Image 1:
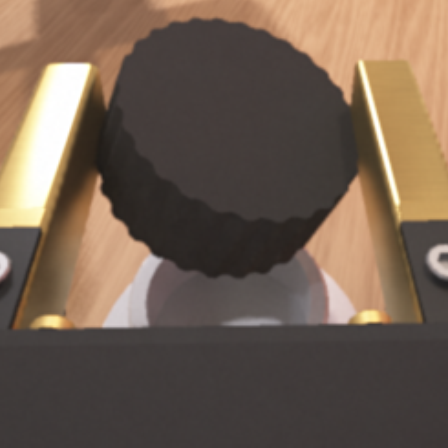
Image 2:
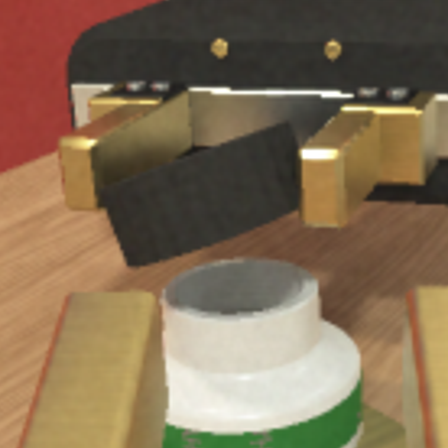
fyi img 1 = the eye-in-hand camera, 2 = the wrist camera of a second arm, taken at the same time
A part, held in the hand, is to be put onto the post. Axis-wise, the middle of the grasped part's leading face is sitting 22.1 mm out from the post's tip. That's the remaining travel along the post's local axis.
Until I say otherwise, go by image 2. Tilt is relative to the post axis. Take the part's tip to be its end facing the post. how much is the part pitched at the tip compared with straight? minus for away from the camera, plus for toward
+15°
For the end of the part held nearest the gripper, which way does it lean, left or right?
left
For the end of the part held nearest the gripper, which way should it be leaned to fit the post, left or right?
right
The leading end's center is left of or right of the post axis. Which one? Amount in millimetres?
left, 3 mm
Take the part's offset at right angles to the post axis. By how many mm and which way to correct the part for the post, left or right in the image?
3 mm right
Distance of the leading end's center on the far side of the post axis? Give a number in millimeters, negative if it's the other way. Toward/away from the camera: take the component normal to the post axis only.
-15
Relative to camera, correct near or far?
Far
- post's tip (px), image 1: (228, 294)
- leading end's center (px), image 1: (213, 166)
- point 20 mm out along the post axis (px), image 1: (225, 232)
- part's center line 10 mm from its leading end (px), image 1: (228, 137)
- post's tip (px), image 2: (239, 286)
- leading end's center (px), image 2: (222, 230)
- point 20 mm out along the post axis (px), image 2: (234, 216)
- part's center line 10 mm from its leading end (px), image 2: (208, 192)
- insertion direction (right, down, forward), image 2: [0.04, 0.93, 0.36]
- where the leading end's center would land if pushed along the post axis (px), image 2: (228, 311)
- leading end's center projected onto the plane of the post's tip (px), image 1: (217, 234)
